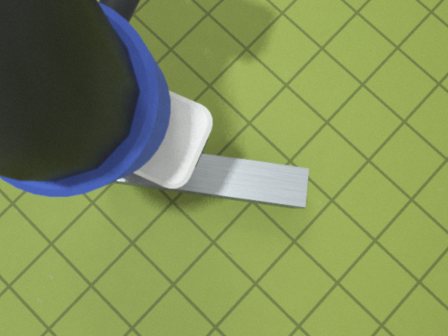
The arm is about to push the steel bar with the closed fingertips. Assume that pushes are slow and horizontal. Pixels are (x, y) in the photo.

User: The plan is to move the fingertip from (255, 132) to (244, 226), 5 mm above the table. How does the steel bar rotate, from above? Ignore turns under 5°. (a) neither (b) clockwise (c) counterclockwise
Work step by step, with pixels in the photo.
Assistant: In the photo, it goes mostly down.
The center of mass is at (203, 175).
The push's line passes right of the center of mass.
Pushing down, right of the center of mass, turns it clockwise.
Answer: b
